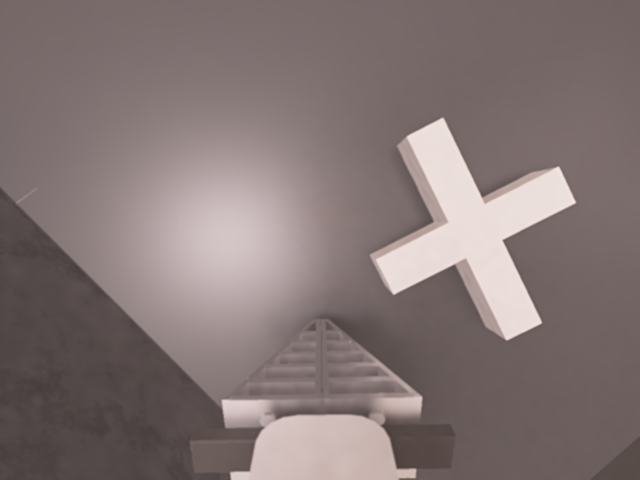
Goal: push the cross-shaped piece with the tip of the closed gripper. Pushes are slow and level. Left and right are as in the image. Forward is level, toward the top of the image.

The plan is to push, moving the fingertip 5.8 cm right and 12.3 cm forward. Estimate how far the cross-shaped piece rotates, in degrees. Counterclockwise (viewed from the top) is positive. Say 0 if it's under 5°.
-45
